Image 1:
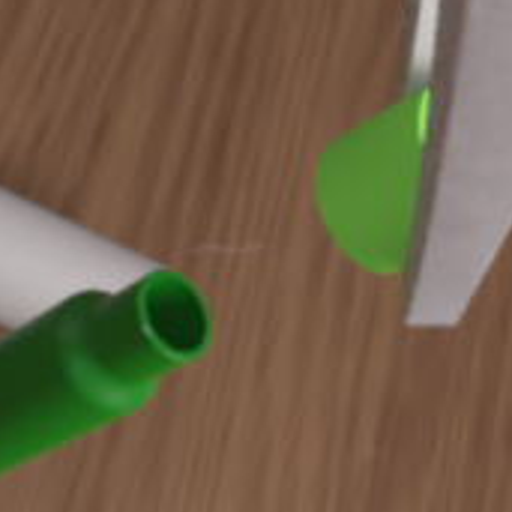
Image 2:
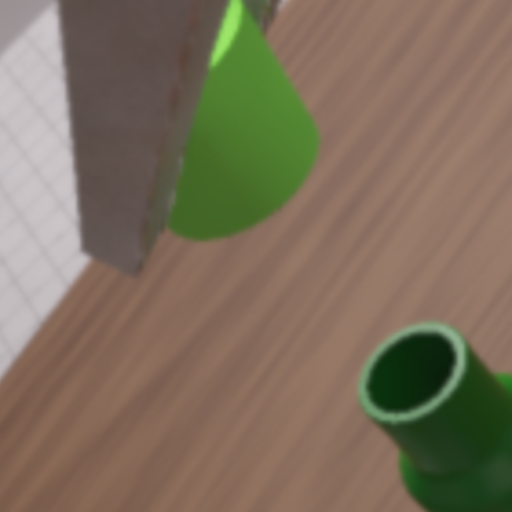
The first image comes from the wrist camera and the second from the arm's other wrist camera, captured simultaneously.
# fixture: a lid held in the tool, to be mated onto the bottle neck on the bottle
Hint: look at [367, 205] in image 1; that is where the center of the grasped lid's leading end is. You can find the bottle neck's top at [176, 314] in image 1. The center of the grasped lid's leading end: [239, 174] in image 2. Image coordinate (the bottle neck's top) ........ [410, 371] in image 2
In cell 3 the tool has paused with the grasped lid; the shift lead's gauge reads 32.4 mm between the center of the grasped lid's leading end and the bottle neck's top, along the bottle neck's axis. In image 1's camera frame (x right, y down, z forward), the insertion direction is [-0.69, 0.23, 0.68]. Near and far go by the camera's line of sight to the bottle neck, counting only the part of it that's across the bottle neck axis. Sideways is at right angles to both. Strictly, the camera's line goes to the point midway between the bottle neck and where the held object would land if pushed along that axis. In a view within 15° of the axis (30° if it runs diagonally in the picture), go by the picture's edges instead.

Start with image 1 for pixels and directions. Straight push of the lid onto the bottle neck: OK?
No. Swing the lid's tail end 6 degrees away from the camera, pivoting on its leading end. Move the lid 0.6 mm down in the image. Then slide it straight on.
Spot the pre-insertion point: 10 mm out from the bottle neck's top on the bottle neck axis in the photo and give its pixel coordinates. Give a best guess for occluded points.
[230, 285]
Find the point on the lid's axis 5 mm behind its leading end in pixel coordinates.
[401, 188]
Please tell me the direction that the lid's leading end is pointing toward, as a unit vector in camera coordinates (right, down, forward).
[-0.64, 0.17, 0.75]
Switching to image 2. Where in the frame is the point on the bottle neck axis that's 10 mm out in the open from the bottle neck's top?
[361, 316]
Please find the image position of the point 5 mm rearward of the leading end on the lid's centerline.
[212, 134]
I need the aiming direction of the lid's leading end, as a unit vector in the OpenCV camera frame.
[0.55, 0.53, 0.65]
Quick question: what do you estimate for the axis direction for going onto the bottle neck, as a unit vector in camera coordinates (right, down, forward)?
[0.63, 0.47, 0.61]
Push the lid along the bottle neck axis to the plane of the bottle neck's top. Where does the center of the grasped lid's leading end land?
[415, 373]
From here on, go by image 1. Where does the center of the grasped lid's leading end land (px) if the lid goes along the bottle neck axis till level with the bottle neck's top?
[171, 311]
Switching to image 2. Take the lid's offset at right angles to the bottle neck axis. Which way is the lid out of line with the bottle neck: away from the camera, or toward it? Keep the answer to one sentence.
It is out of line toward the camera.
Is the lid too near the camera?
Yes
